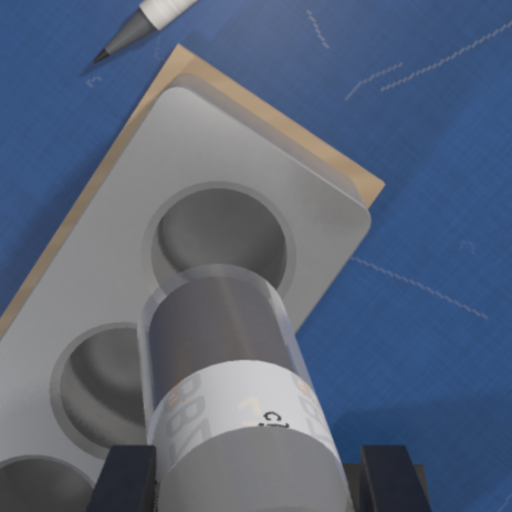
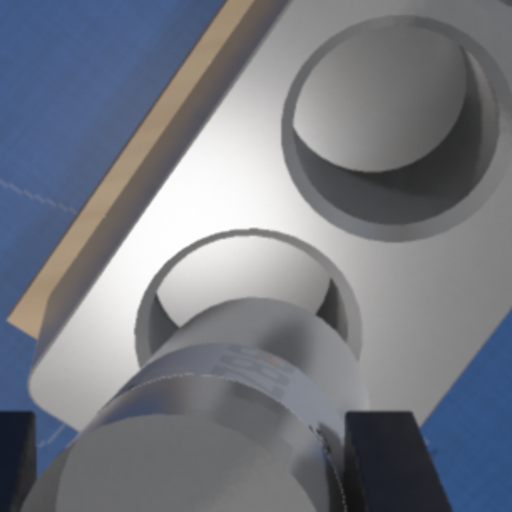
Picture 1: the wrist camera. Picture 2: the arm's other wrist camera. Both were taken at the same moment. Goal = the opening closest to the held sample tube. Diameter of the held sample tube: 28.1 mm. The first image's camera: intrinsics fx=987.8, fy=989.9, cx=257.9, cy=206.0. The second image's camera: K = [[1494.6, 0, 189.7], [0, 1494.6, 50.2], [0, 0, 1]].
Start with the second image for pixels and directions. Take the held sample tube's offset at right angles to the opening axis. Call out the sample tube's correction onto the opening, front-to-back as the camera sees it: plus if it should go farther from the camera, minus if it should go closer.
+5 mm
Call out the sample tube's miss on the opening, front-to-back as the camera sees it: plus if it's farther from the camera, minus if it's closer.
-5 mm
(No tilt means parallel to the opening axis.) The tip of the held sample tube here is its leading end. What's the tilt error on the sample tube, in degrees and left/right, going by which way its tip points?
8.0° right
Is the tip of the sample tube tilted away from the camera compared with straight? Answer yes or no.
yes
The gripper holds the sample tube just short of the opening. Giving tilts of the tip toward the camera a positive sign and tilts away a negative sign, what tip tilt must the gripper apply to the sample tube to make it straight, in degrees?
+13.6°
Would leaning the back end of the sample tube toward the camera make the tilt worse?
Yes
